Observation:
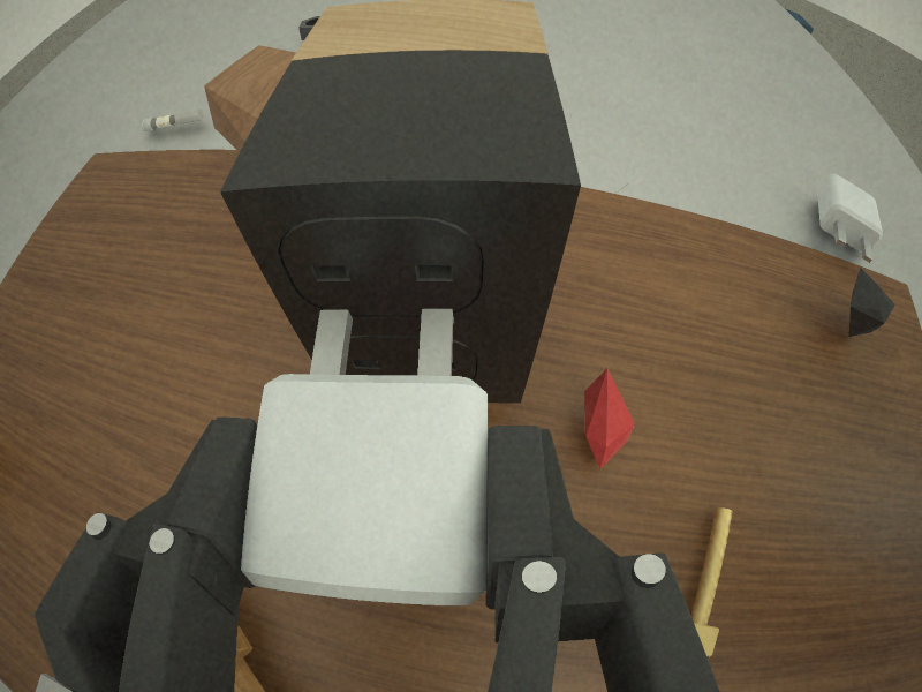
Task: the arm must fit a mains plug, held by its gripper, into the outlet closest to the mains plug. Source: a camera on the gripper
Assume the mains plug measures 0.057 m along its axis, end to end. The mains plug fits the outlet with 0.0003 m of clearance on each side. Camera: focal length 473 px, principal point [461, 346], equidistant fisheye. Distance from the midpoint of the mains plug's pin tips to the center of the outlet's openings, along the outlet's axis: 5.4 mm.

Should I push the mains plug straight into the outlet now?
No. Tilt the mains plug's tail end 3° towards the camera, pivoting on its tip. Shift the mains plug 2.1 mm left and 6.2 mm towards the camera. Then guide it straight in.
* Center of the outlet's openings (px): [381, 273]
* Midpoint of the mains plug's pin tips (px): [386, 312]
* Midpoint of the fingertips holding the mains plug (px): [374, 459]
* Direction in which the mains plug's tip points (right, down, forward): [0.02, -0.90, 0.44]
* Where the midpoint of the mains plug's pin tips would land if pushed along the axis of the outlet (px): [388, 291]
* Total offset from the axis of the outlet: 6.6 mm
